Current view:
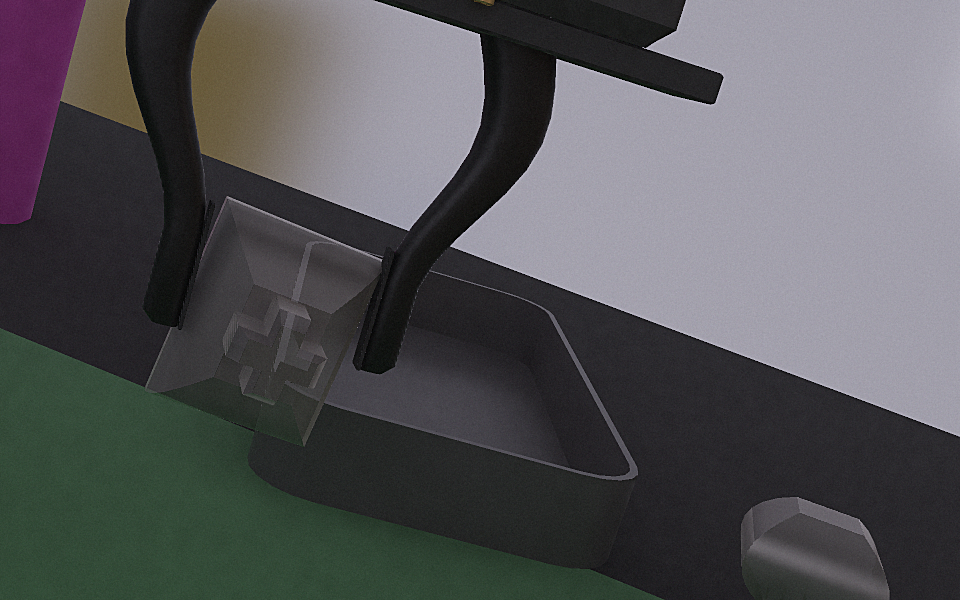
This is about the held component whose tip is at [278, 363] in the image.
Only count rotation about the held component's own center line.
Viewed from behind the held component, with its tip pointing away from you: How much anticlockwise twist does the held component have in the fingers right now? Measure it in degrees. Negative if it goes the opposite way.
8

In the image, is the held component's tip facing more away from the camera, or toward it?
toward

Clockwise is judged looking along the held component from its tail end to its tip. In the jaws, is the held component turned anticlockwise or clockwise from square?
anticlockwise

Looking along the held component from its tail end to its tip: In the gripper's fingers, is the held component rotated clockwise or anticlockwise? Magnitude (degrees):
8° anticlockwise

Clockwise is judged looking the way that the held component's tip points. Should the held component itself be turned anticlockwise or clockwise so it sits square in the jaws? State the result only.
clockwise
